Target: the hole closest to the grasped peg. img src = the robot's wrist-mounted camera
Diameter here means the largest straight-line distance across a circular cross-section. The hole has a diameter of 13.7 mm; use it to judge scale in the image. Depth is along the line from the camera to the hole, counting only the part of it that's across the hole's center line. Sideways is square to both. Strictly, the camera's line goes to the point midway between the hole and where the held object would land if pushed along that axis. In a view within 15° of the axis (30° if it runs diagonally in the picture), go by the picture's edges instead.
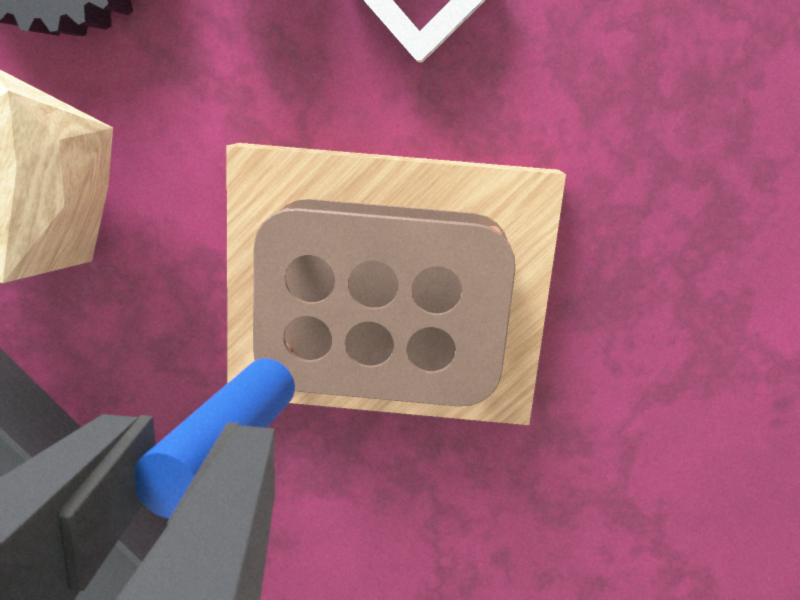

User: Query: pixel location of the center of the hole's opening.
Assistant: (307, 339)
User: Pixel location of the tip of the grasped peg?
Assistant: (269, 384)
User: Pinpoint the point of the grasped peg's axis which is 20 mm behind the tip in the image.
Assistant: (229, 423)
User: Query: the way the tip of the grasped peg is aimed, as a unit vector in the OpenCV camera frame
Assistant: [0.21, -0.29, 0.93]
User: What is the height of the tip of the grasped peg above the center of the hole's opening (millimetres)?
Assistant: 30.0 mm
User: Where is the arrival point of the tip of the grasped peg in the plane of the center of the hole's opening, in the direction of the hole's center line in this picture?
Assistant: (296, 339)
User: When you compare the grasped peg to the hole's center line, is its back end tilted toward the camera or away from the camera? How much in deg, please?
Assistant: Away, 5°
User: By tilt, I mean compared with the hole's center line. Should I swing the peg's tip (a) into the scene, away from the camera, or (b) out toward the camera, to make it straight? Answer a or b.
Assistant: a
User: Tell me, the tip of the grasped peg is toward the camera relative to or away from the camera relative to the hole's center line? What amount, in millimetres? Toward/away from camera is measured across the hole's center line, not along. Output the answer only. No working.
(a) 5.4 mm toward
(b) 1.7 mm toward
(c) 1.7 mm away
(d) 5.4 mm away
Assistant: c
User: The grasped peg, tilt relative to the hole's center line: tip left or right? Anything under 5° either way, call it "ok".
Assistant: Right
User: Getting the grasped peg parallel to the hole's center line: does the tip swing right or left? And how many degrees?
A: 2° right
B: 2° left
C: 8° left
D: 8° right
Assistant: C
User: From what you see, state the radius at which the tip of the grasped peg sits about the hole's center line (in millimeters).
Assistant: 3.1 mm
